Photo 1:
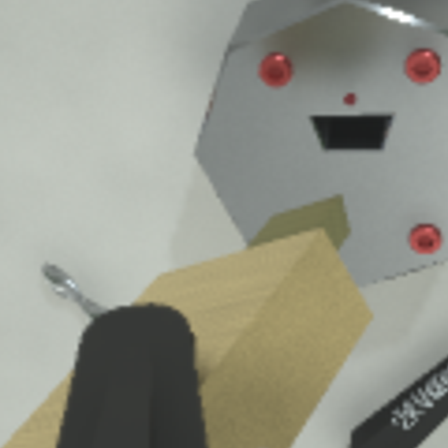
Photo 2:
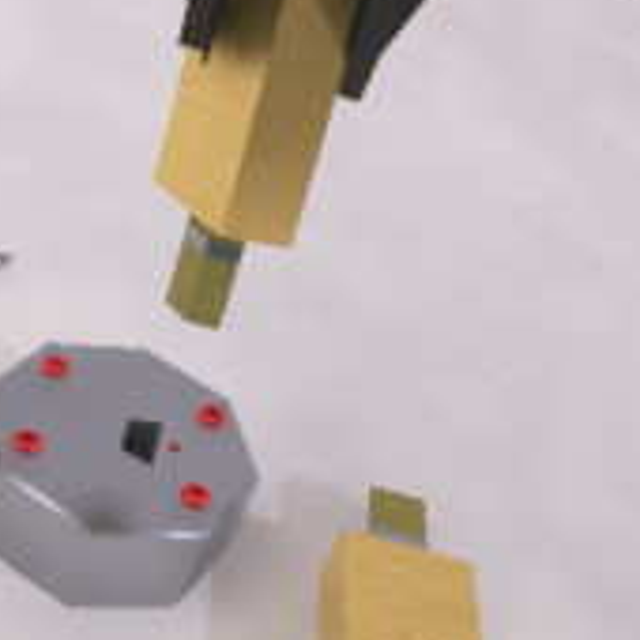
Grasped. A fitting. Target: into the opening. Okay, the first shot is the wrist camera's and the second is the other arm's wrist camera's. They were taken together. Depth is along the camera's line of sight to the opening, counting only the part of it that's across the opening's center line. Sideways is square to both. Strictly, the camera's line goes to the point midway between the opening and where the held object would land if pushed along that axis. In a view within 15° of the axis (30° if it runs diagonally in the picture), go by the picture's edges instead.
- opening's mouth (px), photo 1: (352, 134)
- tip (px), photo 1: (317, 220)
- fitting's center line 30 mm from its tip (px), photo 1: (217, 349)
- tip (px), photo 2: (189, 313)
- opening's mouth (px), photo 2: (141, 437)
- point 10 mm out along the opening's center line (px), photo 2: (156, 397)
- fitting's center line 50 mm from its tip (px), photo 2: (270, 25)
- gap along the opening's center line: 2.8 cm
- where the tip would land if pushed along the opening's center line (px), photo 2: (148, 431)
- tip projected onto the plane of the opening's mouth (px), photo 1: (338, 129)
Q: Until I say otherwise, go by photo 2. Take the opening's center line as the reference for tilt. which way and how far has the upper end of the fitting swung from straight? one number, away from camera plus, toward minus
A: +16°
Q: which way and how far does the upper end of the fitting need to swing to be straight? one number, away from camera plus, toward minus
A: -16°
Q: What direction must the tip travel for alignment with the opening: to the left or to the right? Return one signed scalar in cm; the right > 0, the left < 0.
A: -0.1
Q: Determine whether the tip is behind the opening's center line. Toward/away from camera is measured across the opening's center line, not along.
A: yes
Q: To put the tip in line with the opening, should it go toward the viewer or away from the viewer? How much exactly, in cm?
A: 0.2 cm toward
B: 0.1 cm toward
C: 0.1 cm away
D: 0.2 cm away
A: A
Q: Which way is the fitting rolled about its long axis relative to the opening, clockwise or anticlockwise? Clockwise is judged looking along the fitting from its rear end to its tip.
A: anticlockwise
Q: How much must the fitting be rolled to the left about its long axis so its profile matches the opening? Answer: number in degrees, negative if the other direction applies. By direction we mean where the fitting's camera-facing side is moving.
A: 27
